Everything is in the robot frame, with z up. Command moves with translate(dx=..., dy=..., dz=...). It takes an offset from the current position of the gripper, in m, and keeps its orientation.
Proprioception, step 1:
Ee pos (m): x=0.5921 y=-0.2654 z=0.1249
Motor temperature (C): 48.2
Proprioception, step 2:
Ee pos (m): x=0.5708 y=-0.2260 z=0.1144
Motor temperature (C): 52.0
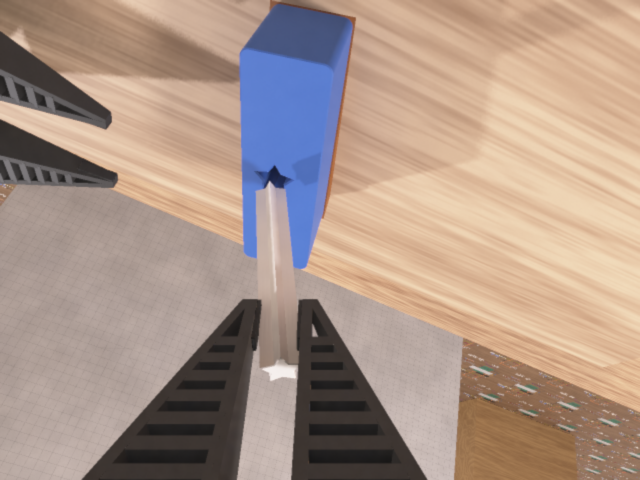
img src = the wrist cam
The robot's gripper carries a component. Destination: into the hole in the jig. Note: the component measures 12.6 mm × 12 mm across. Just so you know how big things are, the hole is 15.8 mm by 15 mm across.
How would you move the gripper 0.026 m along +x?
translate(dx=0.0260, dy=0.0000, dz=0.0000)
